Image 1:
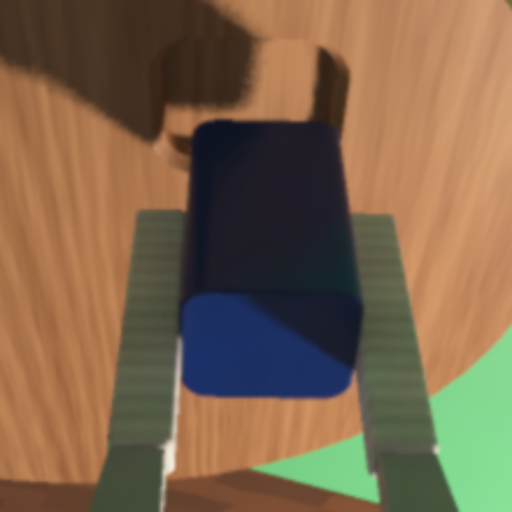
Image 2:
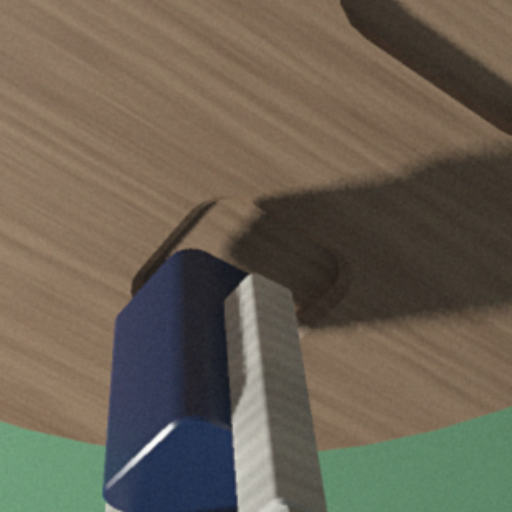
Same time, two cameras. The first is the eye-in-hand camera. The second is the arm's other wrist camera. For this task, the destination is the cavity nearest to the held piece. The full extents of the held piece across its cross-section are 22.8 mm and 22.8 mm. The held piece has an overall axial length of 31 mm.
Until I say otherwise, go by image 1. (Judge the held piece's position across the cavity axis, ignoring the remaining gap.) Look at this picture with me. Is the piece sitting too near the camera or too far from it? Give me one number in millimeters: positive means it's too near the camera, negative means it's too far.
-6 mm

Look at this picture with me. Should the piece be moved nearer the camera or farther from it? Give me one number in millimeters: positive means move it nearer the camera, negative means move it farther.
+6 mm

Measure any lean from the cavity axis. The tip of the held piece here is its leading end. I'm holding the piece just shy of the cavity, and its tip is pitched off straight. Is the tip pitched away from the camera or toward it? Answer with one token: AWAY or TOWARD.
AWAY

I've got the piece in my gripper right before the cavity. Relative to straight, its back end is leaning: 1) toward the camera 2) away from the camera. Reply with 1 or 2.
1

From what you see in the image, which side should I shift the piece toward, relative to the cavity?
The left

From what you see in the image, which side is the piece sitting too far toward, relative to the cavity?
The right

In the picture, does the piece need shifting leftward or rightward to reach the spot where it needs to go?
It needs shifting leftward.
